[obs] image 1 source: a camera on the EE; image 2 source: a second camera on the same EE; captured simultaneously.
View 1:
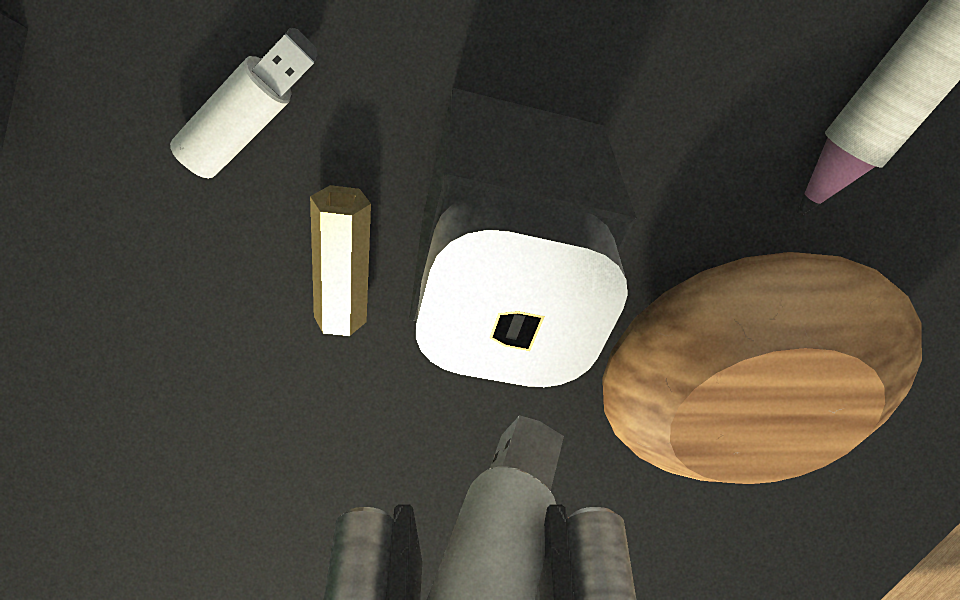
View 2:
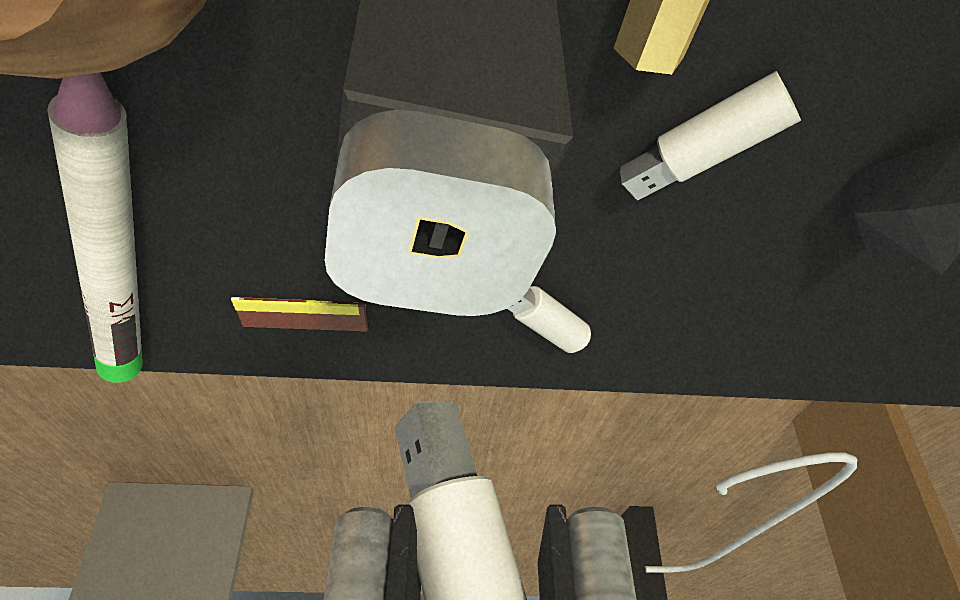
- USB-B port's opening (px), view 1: [515, 329]
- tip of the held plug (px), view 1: [530, 436]
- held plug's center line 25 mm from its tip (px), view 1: [487, 579]
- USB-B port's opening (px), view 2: [438, 239]
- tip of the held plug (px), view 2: [426, 412]
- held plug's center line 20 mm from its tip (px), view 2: [462, 551]
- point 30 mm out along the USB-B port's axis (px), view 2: [430, 402]
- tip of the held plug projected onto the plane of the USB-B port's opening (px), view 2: [434, 256]
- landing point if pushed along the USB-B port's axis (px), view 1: [521, 313]

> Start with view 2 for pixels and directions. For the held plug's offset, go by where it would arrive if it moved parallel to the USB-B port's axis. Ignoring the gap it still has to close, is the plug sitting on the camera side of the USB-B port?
No

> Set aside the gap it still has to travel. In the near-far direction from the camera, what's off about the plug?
It's too far from the camera.

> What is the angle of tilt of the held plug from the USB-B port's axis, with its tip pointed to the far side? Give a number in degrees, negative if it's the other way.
-4.0

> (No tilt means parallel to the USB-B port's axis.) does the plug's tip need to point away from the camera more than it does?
yes

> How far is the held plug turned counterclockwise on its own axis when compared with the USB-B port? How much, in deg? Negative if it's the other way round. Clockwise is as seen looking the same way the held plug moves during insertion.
-13.5

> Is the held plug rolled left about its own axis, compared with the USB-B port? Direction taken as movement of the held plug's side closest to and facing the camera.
no

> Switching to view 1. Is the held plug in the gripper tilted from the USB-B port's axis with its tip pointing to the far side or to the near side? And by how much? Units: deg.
far side, 6.9 deg

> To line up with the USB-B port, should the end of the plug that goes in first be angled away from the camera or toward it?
toward
